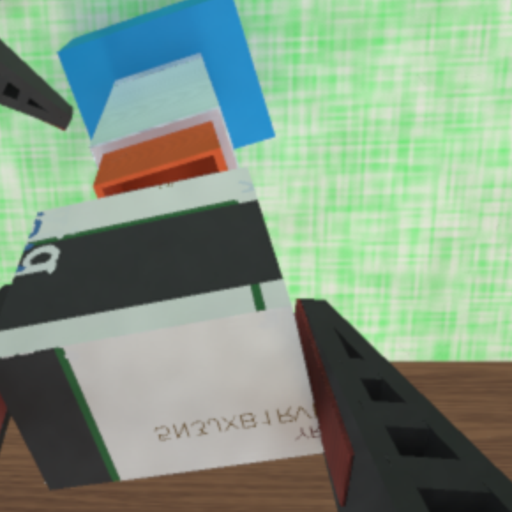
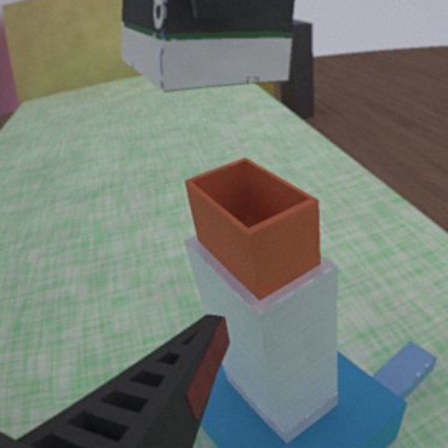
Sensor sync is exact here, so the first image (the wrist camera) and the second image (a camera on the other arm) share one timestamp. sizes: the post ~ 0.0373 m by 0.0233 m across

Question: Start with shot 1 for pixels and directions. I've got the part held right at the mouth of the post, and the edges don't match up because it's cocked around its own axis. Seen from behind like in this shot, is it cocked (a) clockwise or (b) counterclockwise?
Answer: a

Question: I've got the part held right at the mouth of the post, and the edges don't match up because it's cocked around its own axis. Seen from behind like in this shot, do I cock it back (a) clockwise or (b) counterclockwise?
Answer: b

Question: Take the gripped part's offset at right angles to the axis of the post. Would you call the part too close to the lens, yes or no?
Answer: Yes

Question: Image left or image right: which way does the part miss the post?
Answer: Image left

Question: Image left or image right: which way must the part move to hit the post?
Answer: Image right

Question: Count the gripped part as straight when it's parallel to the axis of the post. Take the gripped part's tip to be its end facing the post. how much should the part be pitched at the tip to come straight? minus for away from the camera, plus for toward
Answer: -7°

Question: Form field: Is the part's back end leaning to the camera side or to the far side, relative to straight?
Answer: The back end leans 7° to the far side.

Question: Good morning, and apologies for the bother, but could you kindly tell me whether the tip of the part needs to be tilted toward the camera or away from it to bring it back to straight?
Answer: Away

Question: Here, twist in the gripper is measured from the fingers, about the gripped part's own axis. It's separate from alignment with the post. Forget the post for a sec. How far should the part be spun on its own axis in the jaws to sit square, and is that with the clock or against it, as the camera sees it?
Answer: 16 degrees with the clock

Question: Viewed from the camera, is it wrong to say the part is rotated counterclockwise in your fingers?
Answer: No
